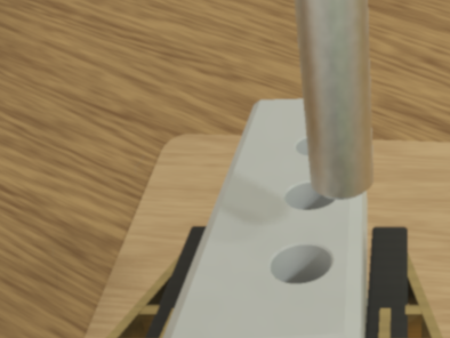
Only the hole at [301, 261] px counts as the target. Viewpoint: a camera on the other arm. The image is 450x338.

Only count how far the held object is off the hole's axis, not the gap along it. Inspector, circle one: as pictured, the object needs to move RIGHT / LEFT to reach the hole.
Left
